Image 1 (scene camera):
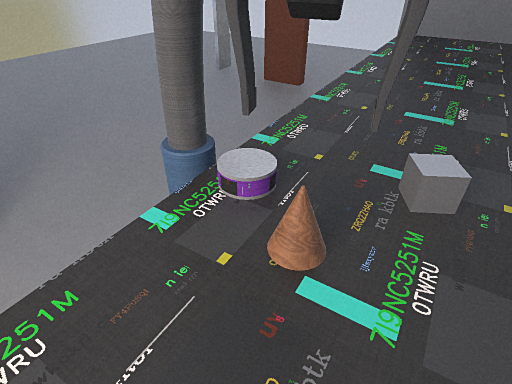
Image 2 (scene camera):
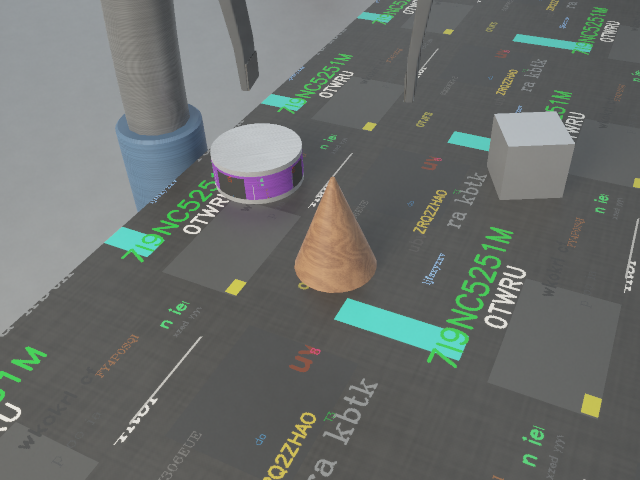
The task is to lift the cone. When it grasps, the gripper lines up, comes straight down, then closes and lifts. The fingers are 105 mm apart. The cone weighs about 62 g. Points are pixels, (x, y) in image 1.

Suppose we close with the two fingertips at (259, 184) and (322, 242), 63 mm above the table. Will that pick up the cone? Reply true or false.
false
